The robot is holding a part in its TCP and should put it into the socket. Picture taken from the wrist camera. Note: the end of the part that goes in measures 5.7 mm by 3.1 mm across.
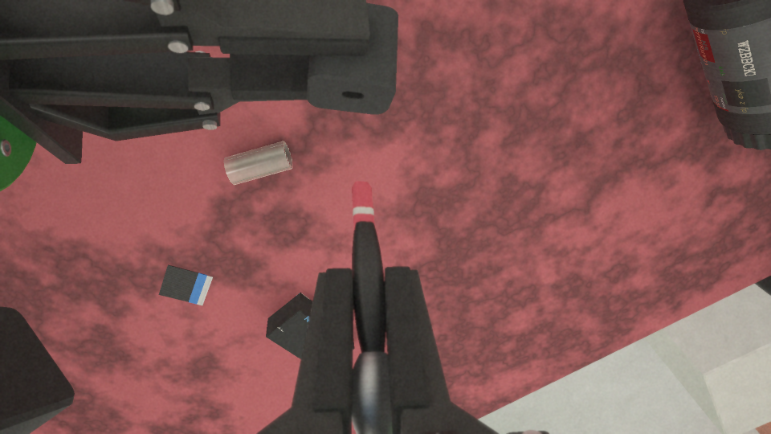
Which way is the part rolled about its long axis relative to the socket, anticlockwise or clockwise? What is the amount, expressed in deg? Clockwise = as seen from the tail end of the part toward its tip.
Clockwise, 1°
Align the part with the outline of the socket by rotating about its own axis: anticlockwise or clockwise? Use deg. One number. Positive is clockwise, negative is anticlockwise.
-1
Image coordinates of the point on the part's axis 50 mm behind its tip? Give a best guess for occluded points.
(373, 361)
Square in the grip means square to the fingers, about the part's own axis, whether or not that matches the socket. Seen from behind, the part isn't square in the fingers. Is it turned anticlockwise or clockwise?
clockwise
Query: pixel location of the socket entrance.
(352, 95)
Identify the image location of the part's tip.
(361, 183)
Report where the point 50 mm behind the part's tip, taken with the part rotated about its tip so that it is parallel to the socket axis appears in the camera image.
(351, 369)
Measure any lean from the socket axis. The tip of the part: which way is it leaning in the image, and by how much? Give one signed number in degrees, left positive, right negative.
5°
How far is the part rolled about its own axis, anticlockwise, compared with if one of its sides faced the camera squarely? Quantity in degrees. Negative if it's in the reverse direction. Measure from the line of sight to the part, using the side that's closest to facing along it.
-12
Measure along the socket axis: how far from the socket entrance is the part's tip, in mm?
27.2 mm
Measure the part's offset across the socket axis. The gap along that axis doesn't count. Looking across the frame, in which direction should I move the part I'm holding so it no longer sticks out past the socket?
To the left.
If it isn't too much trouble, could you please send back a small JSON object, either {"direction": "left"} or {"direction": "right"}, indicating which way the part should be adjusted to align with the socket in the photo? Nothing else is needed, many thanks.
{"direction": "left"}
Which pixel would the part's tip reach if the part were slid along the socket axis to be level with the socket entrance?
(366, 96)
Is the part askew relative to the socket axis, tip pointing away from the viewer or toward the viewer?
Away
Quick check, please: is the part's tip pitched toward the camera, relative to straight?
No
